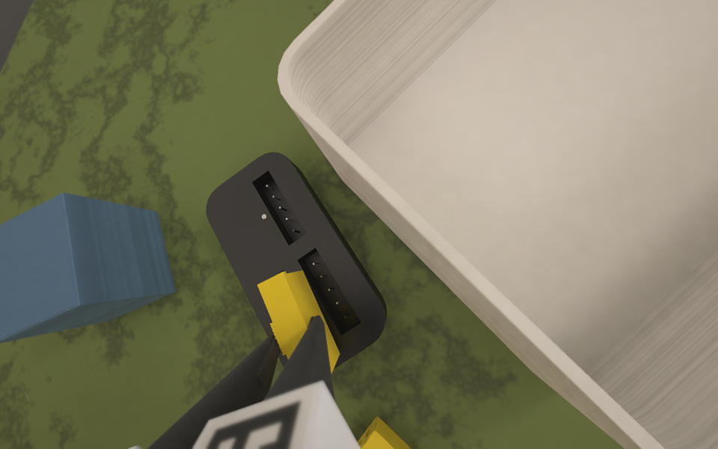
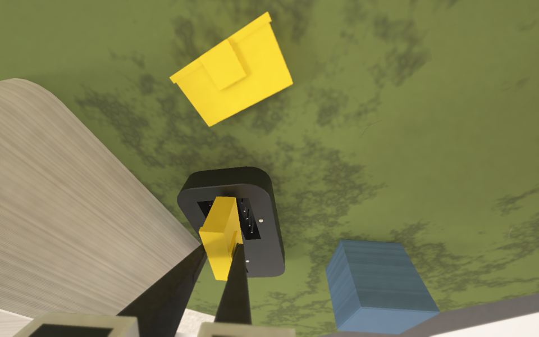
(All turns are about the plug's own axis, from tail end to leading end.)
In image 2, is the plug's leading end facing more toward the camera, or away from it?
Away
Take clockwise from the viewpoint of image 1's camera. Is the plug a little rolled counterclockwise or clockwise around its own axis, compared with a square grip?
Counterclockwise
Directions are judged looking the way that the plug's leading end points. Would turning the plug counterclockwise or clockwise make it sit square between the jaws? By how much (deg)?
4.8° clockwise
